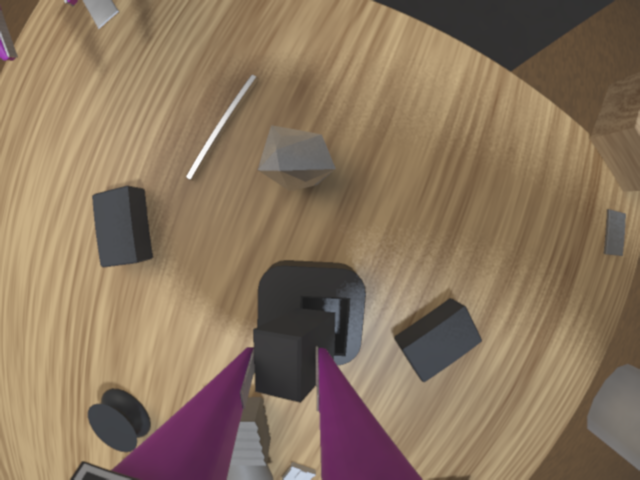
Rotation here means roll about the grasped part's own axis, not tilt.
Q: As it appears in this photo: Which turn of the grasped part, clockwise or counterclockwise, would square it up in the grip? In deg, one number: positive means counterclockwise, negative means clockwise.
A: +1.5

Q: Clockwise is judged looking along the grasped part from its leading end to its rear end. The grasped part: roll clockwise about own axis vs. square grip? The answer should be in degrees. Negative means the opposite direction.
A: -1.5
